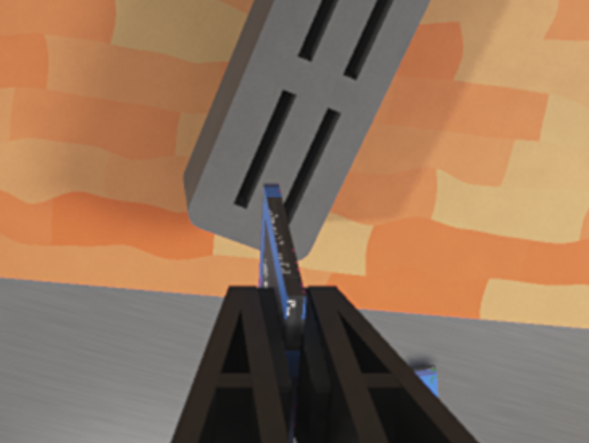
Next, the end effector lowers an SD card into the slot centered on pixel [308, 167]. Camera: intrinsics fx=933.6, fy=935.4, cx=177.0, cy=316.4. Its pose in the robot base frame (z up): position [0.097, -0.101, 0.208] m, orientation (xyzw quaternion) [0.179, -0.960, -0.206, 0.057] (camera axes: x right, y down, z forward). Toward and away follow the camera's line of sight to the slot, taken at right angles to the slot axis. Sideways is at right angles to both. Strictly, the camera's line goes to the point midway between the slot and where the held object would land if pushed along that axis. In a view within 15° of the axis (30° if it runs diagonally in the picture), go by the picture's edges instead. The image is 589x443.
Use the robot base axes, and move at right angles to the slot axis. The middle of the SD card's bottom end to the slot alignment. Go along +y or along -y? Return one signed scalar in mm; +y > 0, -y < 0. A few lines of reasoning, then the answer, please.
Move right ≈ 12.8 mm, along [-0.66, -0.75, 0.00]
Move to the far side ≈ 9.4 mm, along [-0.75, 0.66, 0.00]
y: 12.8 × -0.75 + 9.4 × 0.66 = -3.4 mm
So: -3.4
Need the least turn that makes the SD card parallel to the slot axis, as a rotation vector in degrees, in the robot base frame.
[6, 0, 0]
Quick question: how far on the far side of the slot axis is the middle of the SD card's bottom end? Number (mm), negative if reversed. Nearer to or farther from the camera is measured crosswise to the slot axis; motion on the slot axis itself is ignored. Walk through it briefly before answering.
Leading end at [266, 260], slot at [308, 167]
Gap along the axis ≈ 58.2 mm
Pushed straight in, it lands at [230, 155]
Its miss has a component of 45.2 px to the near side
Scale that way ≈ 4.78 px/mm
Offset = 45.2 / 4.78 = 9.5 mm
So: -9.5
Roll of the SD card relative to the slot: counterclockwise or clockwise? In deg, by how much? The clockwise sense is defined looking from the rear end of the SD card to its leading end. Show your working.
Across its leading end, its midline runs from [259, 260] to [273, 260]
Matched to the slot, that would run from [260, 258] to [273, 263]
So it's rolled about 22° counterclockwise
So: Counterclockwise, 22°
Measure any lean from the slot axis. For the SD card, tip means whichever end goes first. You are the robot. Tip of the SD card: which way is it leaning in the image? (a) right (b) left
a
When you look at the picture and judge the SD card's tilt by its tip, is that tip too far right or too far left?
The tip is too far right.
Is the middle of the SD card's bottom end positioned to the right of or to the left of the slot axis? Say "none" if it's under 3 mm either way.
Left
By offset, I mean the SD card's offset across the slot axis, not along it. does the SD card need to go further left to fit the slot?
no
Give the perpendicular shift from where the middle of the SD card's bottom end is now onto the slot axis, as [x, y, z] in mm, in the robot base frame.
[-15.6, -3.3, 0.0]
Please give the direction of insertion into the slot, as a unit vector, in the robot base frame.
[0.00, 0.00, -1.00]
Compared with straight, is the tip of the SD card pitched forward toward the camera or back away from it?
The tip is pitched forward toward the camera.
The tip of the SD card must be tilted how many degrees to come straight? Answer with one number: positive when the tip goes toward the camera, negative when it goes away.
-4°
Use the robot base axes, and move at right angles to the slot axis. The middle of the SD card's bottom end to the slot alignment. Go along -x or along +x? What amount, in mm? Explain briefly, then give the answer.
Move right ≈ 12.8 mm, along [-0.66, -0.75, 0.00]
Move to the far side ≈ 9.4 mm, along [-0.75, 0.66, 0.00]
x: 12.8 × -0.66 + 9.4 × -0.75 = -15.5 mm
So: -x, 15.5 mm
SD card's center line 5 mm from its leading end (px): [269, 277]
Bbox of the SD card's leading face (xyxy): [255, 182, 278, 332]
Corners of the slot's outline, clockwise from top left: [327, 107], [341, 112], [289, 225], [276, 220]
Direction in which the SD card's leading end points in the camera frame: [0.00, -0.51, 0.86]
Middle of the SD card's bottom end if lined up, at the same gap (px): [373, 276]
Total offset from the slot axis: 15.9 mm
